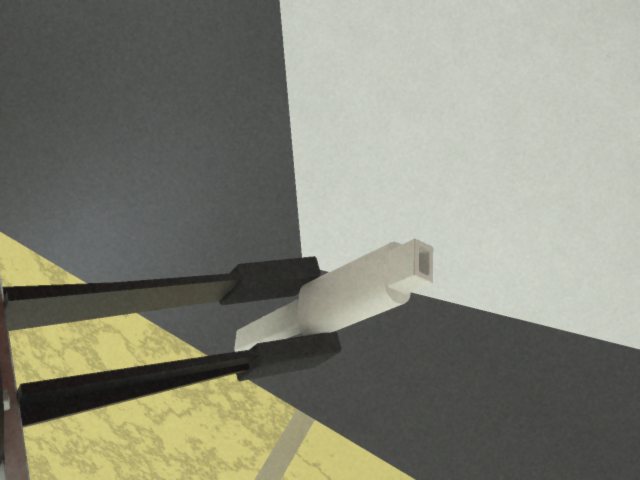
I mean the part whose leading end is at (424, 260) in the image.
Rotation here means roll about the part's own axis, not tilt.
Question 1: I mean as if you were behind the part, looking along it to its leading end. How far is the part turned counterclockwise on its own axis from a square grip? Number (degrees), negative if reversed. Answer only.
21
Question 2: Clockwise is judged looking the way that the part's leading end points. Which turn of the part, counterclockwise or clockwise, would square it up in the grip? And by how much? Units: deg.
Clockwise, 21 degrees
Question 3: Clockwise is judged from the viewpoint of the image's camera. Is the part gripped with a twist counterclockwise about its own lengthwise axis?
No
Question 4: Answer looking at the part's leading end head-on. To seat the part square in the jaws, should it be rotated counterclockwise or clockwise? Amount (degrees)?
Counterclockwise, 21 degrees
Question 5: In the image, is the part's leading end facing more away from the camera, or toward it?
Toward
